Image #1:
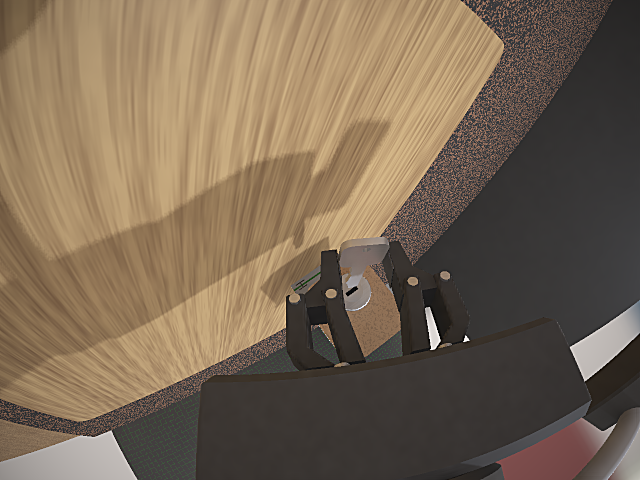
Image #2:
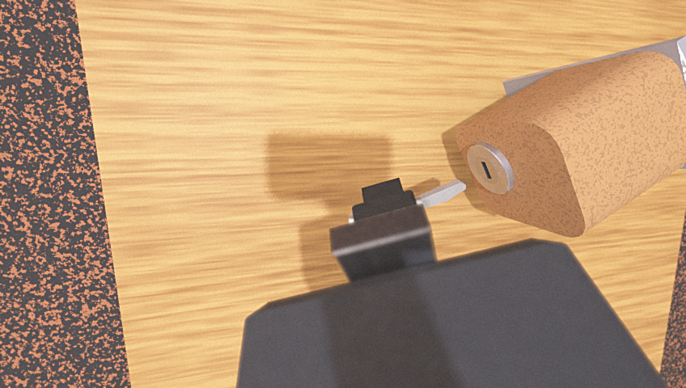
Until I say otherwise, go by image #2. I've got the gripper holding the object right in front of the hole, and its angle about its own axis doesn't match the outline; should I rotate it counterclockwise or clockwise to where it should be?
Rotate it 28° counterclockwise.
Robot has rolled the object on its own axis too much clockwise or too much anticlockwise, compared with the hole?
clockwise
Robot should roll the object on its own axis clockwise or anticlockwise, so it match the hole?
anticlockwise
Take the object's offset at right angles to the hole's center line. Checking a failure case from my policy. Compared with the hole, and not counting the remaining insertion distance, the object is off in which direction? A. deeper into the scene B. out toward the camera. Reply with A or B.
A
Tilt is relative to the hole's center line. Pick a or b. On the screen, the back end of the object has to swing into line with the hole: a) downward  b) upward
a
